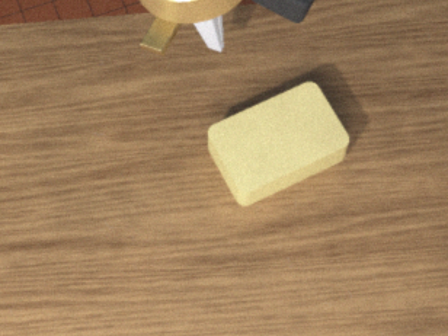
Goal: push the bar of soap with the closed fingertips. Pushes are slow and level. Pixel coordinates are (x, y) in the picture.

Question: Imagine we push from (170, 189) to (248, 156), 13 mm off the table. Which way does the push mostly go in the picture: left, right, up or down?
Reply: right

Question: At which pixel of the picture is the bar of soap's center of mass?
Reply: (277, 143)

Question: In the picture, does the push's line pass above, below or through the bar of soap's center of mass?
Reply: Through it

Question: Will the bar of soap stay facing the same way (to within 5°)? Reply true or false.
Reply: true
